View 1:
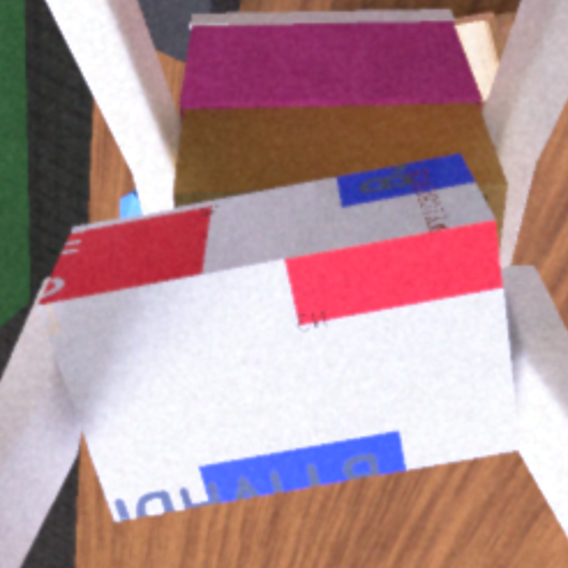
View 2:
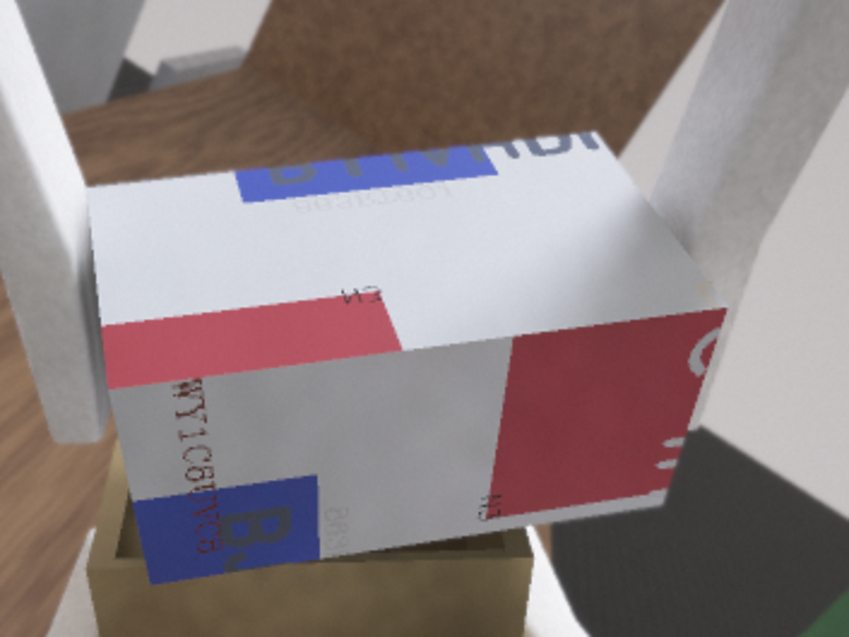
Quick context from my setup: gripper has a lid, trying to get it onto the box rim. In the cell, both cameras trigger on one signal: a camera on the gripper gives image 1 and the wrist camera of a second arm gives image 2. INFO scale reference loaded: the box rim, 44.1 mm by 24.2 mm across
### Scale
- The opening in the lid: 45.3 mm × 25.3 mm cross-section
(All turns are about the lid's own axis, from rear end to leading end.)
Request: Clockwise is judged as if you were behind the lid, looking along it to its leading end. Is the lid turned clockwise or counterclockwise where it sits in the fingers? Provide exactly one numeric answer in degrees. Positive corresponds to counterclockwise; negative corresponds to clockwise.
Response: 10
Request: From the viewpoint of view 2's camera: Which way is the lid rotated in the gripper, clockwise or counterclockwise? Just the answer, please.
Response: Counterclockwise
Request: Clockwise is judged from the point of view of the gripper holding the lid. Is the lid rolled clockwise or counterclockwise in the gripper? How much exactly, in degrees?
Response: Counterclockwise, 10°
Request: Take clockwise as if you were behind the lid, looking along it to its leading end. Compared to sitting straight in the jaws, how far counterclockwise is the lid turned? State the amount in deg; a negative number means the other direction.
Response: 10
